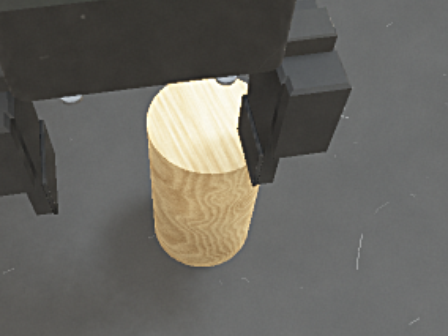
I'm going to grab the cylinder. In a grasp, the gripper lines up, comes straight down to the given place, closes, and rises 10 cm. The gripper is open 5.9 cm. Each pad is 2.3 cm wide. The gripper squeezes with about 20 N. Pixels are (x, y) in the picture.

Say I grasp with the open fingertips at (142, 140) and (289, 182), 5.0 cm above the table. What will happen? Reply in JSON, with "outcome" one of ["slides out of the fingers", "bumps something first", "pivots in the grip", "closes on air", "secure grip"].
{"outcome": "secure grip"}
